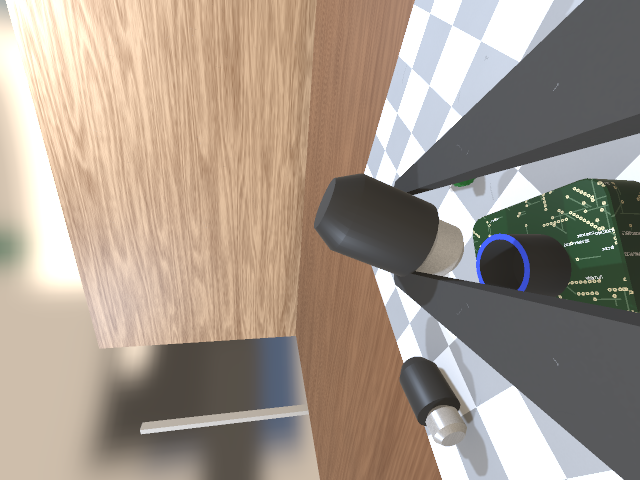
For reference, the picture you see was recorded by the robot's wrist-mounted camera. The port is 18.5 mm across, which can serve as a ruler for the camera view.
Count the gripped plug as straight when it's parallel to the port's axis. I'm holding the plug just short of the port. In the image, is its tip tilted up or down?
Down

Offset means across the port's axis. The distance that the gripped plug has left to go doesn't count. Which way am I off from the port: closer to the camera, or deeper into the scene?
Deeper into the scene.

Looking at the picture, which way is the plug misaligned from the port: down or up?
Up

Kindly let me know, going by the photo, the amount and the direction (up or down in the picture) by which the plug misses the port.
Up, 4 mm

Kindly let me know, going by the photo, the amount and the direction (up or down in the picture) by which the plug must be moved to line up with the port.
Down, 4 mm
